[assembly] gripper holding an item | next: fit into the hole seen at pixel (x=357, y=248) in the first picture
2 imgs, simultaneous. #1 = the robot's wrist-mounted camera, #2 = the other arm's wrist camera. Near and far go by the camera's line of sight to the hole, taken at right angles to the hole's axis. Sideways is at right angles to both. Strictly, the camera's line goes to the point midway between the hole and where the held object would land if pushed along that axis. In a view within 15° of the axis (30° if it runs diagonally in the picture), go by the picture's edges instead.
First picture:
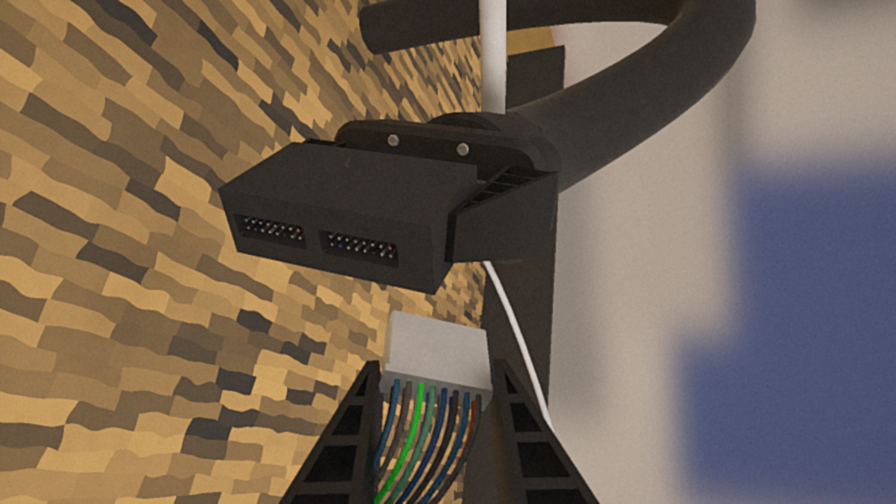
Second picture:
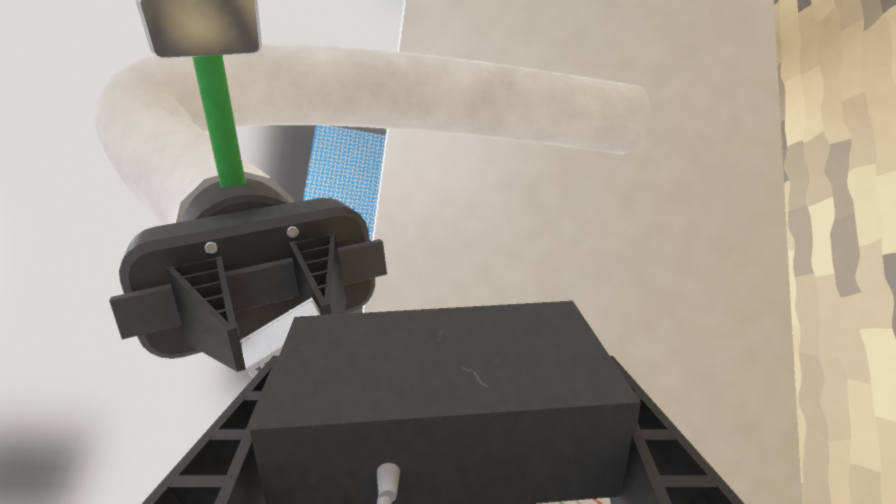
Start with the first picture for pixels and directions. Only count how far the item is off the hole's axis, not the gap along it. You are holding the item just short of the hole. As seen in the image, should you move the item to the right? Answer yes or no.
No
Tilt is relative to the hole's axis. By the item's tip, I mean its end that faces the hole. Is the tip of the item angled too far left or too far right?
Too far left
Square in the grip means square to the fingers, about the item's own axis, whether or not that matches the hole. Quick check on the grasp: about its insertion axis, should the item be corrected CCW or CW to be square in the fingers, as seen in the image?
CCW
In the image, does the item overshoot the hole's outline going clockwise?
Yes.
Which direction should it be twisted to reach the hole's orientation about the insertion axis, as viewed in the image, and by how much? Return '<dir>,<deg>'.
counterclockwise,21
